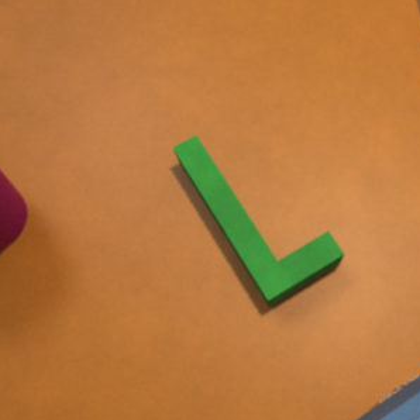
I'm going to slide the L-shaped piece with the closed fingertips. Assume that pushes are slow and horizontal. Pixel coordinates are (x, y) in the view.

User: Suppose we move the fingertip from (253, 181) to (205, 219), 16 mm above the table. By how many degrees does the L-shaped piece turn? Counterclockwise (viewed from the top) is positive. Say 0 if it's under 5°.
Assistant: 28
